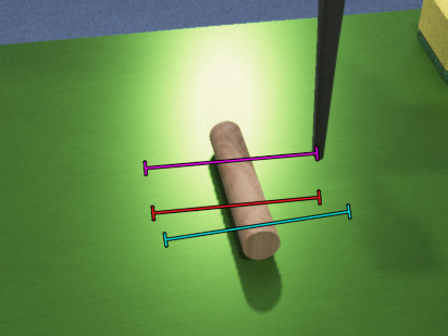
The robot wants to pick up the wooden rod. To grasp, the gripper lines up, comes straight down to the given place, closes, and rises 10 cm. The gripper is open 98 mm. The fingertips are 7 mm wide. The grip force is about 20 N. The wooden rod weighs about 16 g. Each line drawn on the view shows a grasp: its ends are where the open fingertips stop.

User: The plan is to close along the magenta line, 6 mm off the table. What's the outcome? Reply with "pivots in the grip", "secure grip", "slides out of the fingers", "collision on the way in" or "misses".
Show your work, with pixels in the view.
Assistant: Open fingertips: [145, 168] and [316, 153]
Way in: clear.
The fingers overlap it by 13 mm from their tips.
Width at the pads: 18 mm
Once gripped, the pads press on it head-on.
Weight: about 16 g
Center of mass: [241, 185], 28 mm horizontally from the middle of where it's gripped
The pads can hold that.
Answer: secure grip
